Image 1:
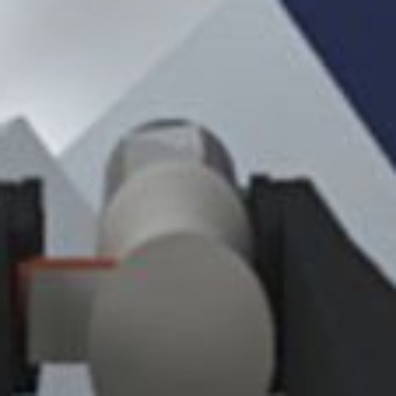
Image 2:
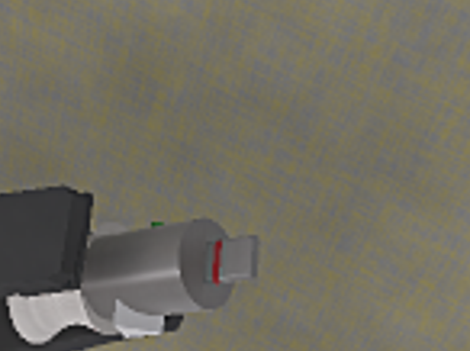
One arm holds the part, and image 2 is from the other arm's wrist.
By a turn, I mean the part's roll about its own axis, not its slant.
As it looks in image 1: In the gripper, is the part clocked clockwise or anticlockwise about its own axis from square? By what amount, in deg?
Clockwise, 1°
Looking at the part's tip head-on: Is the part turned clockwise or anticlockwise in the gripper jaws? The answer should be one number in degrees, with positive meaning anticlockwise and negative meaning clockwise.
+1
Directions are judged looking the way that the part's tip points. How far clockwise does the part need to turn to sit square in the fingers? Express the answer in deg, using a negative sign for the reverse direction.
-1
